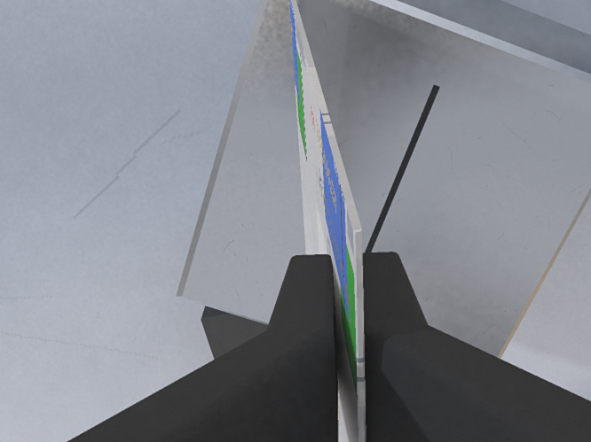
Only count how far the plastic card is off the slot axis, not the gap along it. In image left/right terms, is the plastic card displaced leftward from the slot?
Yes

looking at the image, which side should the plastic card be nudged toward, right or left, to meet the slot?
right

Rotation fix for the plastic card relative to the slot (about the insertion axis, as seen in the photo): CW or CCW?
CW

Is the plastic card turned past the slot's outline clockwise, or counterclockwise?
counterclockwise

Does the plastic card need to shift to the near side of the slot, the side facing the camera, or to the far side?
far

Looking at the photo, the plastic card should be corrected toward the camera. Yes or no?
No

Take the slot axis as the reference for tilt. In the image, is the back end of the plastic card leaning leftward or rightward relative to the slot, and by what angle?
Rightward, 8.8°

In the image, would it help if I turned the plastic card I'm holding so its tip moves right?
Yes

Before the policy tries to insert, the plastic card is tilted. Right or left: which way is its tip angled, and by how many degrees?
Left, 8.8 degrees

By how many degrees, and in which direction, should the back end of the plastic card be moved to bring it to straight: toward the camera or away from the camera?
3.2°, toward the camera
